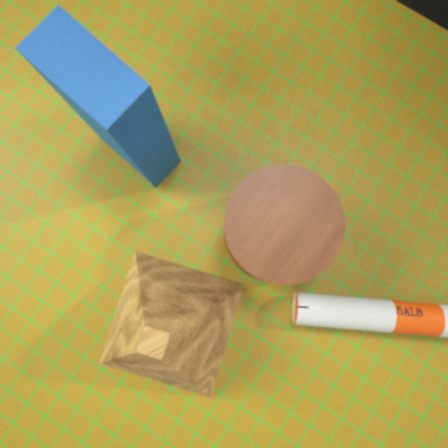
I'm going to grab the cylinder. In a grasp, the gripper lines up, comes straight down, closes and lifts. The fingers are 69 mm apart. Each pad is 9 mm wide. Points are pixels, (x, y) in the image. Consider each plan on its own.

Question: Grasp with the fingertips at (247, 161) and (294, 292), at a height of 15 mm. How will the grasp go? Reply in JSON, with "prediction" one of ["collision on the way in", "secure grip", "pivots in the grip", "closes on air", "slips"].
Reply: {"prediction": "secure grip"}

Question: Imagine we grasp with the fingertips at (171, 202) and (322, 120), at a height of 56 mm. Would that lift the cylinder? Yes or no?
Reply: No

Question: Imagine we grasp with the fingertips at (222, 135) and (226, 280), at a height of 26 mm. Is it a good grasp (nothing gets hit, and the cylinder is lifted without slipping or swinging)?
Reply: No.

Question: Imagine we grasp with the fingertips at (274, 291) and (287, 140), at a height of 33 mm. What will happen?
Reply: It's held firmly, and lifts cleanly.

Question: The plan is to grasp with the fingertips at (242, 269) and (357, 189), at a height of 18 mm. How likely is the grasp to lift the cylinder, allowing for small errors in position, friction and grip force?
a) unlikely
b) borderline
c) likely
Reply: b

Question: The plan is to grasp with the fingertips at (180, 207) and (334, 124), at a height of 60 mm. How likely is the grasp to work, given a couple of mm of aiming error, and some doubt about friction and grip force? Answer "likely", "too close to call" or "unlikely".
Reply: unlikely

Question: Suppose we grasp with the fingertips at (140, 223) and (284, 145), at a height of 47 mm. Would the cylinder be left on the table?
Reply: Yes.

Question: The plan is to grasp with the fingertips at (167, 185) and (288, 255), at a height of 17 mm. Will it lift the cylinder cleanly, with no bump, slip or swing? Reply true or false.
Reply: false
